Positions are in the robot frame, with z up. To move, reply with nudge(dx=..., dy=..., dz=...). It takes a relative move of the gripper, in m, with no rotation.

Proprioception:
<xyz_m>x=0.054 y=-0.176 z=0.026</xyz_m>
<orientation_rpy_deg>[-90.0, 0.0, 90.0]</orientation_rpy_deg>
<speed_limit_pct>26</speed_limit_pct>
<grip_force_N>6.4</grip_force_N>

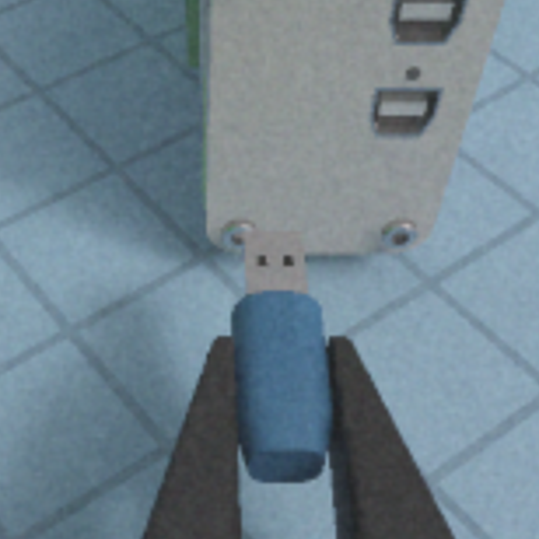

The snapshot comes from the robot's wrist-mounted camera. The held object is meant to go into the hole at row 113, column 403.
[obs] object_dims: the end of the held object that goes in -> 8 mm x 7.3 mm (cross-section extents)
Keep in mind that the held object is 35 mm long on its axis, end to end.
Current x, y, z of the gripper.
x=0.054 y=-0.176 z=0.026
